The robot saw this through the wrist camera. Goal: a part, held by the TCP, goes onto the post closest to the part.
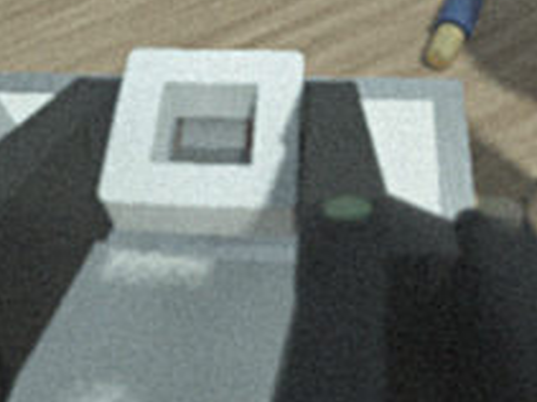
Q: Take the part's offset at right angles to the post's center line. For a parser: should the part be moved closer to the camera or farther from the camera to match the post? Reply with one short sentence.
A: It should be moved farther from the camera.

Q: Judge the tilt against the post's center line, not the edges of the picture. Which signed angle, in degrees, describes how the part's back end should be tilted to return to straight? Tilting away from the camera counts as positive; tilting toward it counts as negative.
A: -6°

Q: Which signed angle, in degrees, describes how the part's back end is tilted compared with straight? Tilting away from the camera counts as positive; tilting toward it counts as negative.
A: +6°

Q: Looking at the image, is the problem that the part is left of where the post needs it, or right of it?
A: It's left of it.
